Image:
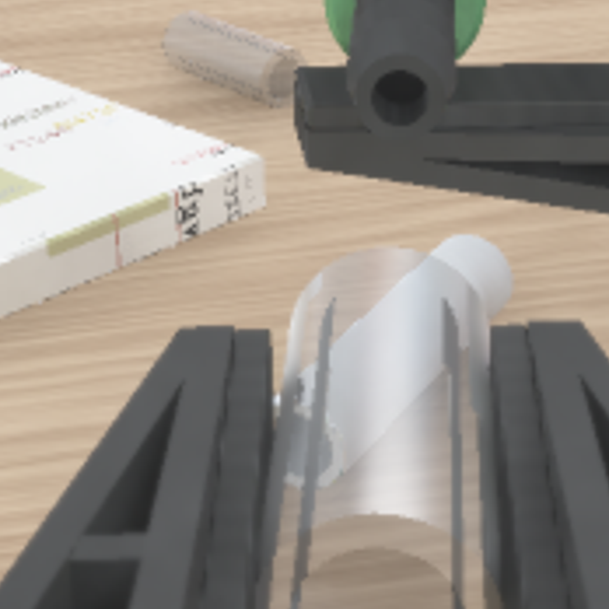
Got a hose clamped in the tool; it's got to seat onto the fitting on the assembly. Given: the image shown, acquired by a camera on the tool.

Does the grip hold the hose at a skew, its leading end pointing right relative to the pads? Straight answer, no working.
yes
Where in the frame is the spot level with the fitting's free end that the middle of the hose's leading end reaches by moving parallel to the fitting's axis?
(395, 208)
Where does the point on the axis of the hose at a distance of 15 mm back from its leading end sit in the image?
(383, 465)
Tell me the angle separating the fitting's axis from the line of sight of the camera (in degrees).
17
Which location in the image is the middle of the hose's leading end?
(389, 337)
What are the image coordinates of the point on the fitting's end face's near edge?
(402, 54)
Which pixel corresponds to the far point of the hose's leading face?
(385, 425)
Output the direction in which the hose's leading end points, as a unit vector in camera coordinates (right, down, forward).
[0.03, -0.47, 0.88]
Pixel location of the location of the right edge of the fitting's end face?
(445, 100)
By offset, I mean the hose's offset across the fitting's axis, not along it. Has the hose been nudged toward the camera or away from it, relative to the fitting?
Away from it
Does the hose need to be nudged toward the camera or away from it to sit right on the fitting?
Toward it
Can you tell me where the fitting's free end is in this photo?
(400, 98)
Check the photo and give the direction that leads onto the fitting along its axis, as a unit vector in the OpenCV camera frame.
[0.03, -0.43, 0.90]
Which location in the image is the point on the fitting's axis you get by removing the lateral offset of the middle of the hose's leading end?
(394, 212)
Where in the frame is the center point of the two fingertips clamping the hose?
(381, 411)
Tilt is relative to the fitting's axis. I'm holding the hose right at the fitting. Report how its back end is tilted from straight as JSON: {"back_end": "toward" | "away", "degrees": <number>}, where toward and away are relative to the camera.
{"back_end": "away", "degrees": 3}
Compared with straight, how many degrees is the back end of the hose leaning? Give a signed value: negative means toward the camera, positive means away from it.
+3°
